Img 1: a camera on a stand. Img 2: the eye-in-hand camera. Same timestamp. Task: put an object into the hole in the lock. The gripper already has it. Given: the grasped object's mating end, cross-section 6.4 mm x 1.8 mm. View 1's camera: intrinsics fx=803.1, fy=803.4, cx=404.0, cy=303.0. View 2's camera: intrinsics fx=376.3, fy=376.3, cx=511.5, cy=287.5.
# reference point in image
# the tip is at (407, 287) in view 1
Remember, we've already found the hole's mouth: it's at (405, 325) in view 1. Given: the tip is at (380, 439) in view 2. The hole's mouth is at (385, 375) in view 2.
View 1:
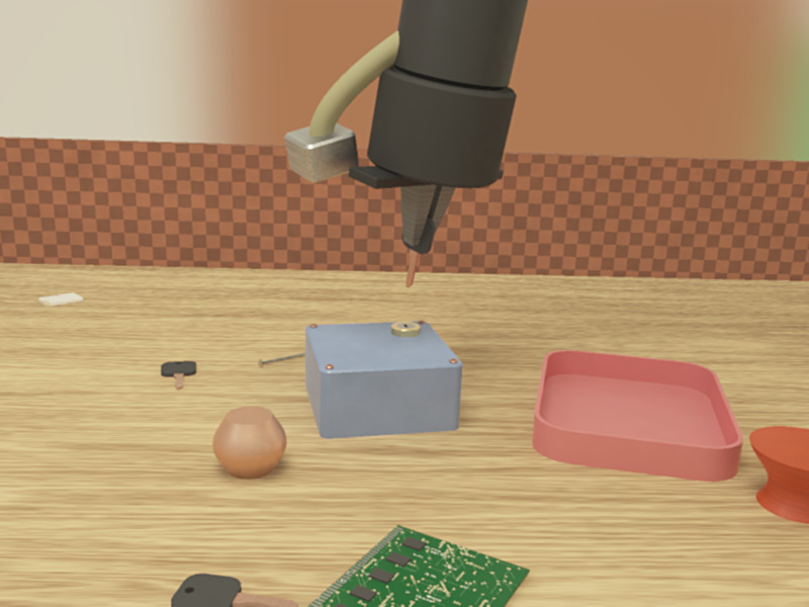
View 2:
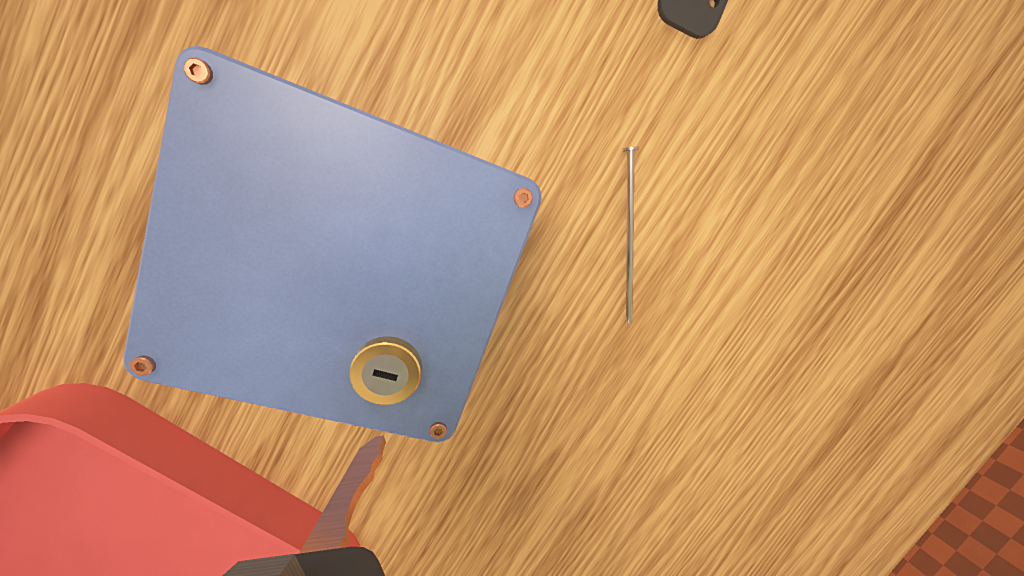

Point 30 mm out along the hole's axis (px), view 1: (407, 281)
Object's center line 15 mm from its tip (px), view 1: (411, 265)
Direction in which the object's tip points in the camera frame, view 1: [-0.18, 0.91, 0.38]
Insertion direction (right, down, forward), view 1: [-0.03, 0.96, 0.27]
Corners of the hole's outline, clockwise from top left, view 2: (374, 368), (398, 374), (396, 381), (372, 375)
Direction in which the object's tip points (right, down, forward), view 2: [0.02, -0.30, 0.95]
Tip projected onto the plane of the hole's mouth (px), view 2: (396, 381)
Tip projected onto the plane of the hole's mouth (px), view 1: (406, 324)

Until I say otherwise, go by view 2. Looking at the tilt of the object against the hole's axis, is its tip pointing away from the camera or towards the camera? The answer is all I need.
Towards

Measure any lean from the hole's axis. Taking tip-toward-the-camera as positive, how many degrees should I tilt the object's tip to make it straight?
-7 degrees

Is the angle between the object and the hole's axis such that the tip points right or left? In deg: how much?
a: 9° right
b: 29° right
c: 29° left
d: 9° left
a

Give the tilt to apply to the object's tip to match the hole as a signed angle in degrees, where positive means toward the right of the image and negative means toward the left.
-9°

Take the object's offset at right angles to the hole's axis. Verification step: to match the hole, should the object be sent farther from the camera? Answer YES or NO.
NO

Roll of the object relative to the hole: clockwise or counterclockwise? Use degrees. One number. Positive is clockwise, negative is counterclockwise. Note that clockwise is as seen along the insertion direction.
-32

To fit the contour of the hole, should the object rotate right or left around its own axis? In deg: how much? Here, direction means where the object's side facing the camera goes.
32° right

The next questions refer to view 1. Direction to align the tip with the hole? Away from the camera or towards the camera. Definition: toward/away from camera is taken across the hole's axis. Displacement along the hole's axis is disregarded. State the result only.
Towards

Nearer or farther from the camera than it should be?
farther

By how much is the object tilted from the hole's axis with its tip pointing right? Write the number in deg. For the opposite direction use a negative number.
-8
